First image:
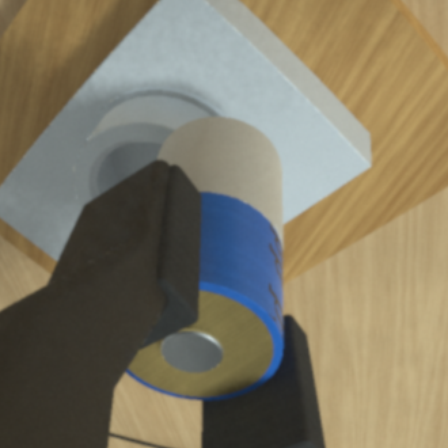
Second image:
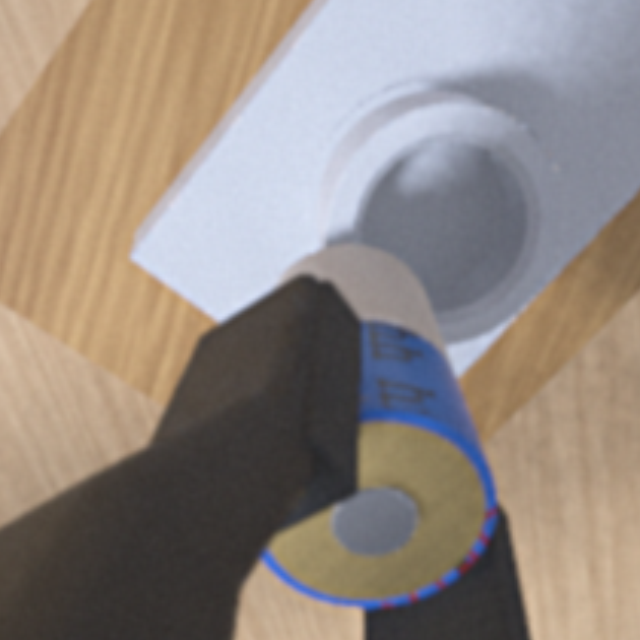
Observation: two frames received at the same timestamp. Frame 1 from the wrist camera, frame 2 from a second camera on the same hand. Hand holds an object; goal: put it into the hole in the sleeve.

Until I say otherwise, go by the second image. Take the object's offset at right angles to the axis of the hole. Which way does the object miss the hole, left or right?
left
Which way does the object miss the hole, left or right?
left
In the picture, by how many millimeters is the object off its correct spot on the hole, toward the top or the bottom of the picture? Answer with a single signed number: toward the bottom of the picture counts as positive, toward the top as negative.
+15 mm
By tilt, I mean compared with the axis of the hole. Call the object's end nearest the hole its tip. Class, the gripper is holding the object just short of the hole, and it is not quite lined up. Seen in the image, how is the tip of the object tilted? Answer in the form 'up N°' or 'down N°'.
up 2°
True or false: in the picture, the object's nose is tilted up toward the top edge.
True
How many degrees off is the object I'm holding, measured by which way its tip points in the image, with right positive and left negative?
6°
